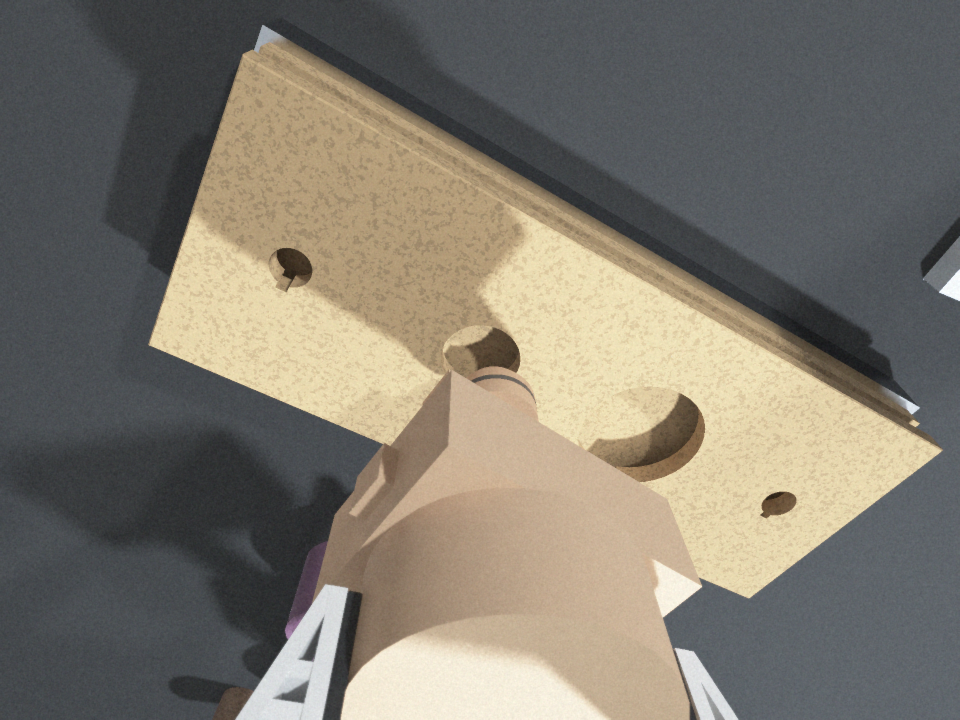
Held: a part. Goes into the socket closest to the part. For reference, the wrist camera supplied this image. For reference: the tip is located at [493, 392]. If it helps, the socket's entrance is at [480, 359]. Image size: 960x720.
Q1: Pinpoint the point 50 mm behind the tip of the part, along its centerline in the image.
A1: [502, 539]

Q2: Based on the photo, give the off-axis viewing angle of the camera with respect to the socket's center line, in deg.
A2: 34°

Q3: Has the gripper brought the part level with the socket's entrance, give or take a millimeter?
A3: no

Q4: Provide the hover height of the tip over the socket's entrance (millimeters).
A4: 10.6 mm

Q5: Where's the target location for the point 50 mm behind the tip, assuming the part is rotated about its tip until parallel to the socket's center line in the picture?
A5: [494, 551]

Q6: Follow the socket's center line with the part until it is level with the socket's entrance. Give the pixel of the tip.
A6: [493, 368]

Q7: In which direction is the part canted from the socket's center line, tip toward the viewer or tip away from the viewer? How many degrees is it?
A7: away, 4°

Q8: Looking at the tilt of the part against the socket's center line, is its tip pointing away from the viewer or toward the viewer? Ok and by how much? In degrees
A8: away, 4°

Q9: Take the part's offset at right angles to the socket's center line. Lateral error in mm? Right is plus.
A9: 3.3 mm

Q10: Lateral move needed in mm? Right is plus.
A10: -3.3 mm

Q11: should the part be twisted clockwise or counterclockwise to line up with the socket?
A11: counterclockwise

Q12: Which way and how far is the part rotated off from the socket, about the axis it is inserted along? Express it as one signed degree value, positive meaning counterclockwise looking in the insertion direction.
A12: -6°

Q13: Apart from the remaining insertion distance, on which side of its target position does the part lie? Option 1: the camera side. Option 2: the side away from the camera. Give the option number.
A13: 2

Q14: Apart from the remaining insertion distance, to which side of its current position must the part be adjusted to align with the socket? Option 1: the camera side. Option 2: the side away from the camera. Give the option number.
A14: 1

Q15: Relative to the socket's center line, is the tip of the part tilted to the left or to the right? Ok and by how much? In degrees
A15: left, 2°

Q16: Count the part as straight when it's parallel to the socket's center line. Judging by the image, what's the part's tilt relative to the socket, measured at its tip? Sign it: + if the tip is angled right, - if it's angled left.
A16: -2°
